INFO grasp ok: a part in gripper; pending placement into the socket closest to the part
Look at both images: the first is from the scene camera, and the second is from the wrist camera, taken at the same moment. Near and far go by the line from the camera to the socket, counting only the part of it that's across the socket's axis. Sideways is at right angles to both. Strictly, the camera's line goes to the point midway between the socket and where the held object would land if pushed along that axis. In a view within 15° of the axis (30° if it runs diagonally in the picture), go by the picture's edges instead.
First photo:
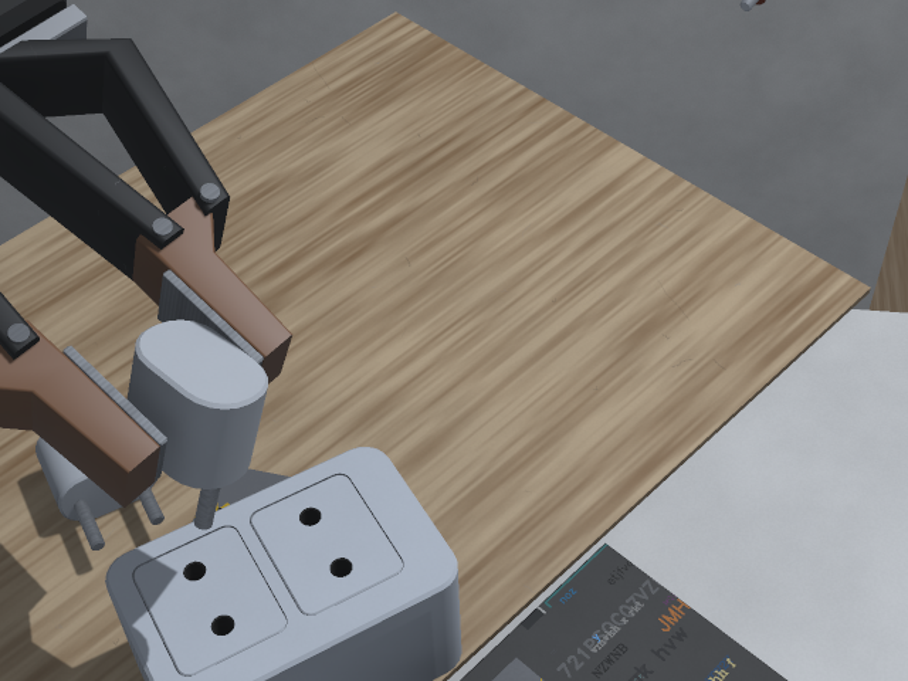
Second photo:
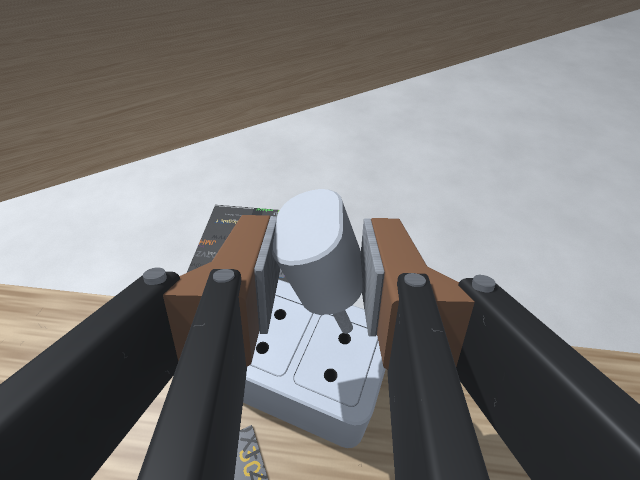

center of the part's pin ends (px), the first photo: (175, 501)
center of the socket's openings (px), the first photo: (208, 597)
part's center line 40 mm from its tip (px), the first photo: (200, 373)
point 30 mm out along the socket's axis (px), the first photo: (189, 533)
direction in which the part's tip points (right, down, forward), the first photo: [-0.25, 0.78, 0.57]
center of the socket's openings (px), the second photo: (337, 356)
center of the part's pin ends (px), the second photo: (346, 306)
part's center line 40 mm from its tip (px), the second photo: (310, 230)
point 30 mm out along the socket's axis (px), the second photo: (341, 325)
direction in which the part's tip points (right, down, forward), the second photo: [0.32, 0.69, 0.66]
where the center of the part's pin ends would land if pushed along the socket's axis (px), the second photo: (340, 355)
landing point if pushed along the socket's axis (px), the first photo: (205, 601)

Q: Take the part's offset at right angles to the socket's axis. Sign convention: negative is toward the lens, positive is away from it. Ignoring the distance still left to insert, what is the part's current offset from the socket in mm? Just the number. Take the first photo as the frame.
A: -0.7

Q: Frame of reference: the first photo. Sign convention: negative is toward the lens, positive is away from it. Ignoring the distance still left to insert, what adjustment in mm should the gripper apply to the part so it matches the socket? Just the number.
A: 0.7

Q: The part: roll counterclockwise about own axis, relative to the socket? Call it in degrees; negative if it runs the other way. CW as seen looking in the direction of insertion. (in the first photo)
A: +21

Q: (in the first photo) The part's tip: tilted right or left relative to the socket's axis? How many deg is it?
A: left, 19°

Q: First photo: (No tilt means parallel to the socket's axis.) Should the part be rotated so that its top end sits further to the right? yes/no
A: no

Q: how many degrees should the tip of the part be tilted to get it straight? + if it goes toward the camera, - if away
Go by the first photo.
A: -5°

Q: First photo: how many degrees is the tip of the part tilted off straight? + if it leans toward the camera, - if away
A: +5°

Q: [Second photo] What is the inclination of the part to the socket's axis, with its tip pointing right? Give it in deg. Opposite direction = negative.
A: +20
